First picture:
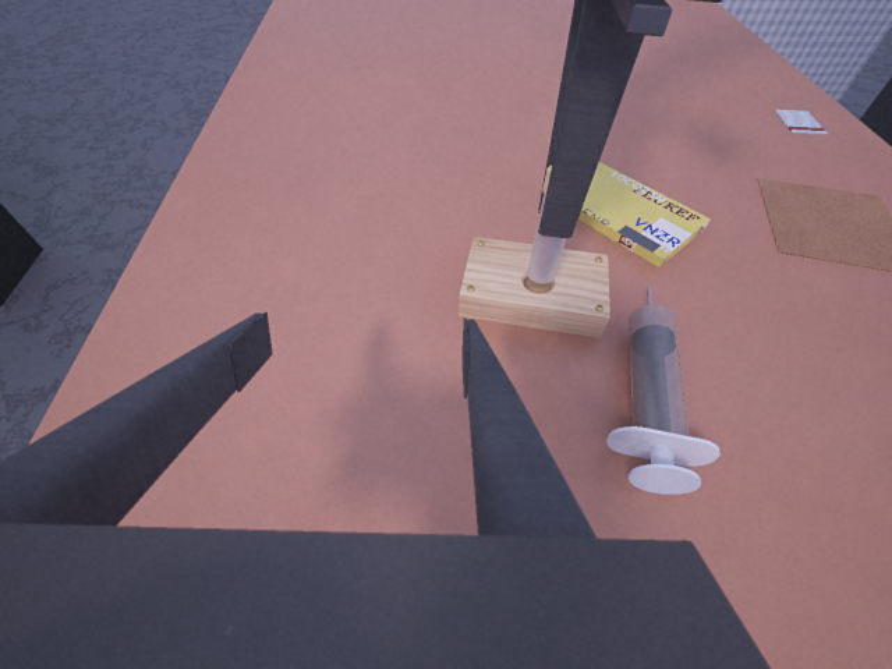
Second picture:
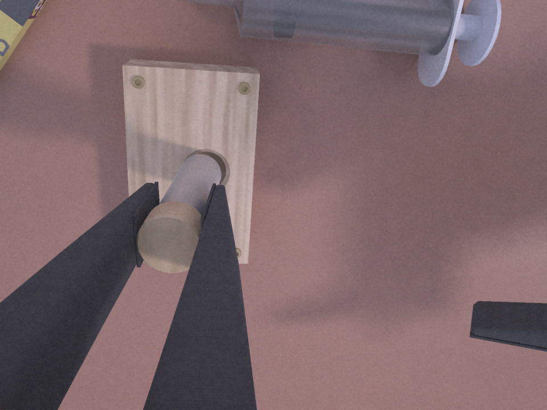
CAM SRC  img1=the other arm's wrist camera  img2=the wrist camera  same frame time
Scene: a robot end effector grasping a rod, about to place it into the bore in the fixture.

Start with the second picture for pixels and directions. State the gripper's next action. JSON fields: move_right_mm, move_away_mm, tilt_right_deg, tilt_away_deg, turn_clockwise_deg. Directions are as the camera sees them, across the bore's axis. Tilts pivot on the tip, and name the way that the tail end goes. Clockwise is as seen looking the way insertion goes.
{"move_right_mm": 1.7, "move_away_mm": 0.5, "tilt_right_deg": 6, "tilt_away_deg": 0, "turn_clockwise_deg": 0}
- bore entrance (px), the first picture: (538, 281)
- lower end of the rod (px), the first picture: (540, 275)
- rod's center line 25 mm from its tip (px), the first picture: (549, 238)
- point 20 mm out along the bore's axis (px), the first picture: (544, 254)
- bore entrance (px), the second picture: (205, 172)
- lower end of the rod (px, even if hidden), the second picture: (201, 172)
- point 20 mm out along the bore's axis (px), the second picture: (204, 190)
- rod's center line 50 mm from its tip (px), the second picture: (177, 227)
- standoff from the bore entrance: 2.9 mm
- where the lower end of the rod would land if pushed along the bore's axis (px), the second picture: (201, 170)
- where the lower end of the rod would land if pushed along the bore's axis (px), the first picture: (539, 279)
